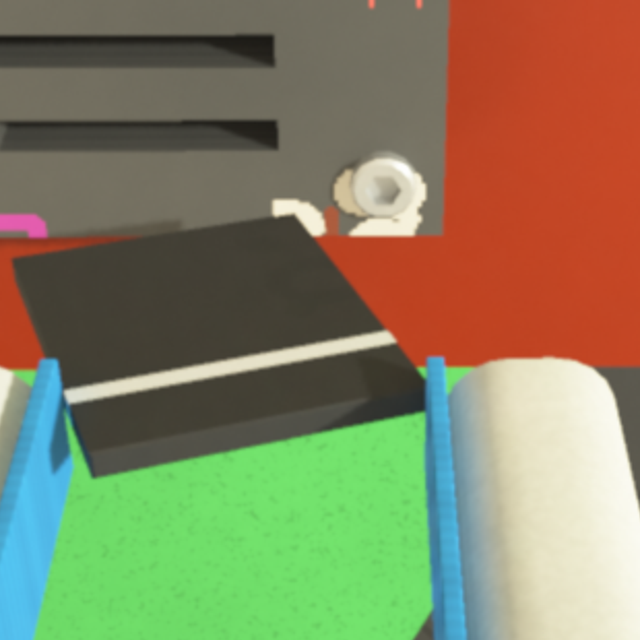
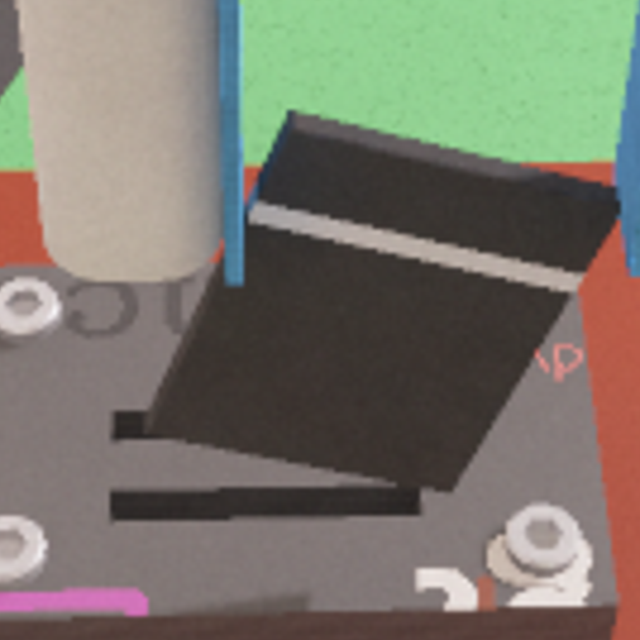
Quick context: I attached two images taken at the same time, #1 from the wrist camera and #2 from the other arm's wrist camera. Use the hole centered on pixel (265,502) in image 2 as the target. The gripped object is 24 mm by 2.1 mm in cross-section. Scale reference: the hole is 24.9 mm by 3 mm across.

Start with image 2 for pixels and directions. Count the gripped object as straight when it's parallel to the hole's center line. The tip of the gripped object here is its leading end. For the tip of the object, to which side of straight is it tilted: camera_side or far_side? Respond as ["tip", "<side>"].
["tip", "camera_side"]

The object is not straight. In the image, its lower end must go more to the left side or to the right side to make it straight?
right

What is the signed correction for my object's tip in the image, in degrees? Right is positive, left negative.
19°

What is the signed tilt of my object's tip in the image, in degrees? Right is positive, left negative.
-19°

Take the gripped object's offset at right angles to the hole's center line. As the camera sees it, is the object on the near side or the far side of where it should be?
the near side

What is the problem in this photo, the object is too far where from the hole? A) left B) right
B

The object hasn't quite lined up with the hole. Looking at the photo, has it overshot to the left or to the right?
It has overshot to the right.
